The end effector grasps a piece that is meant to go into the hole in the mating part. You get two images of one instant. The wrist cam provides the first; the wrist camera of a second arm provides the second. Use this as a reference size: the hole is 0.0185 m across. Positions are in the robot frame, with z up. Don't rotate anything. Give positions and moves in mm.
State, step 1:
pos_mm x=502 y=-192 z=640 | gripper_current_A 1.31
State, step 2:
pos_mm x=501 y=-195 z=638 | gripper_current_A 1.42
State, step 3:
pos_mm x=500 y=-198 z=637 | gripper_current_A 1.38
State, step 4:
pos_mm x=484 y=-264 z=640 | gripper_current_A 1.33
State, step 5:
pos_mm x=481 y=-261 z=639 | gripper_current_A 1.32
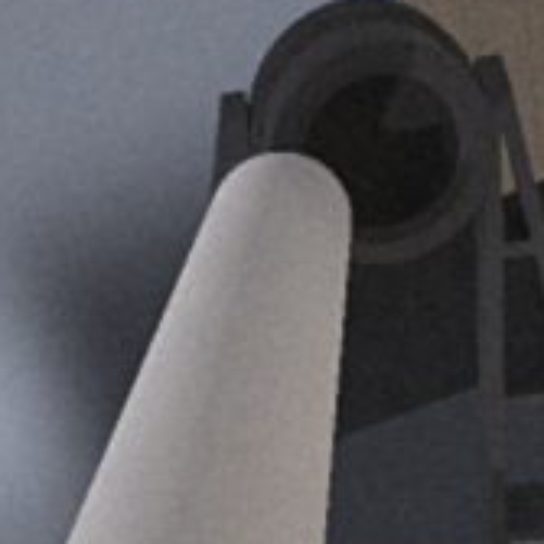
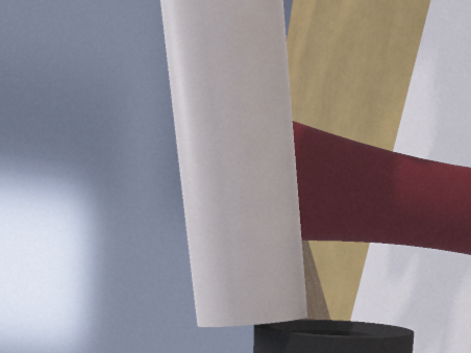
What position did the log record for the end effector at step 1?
x=502 y=-192 z=640

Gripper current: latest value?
1.32 A

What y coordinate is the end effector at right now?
-261
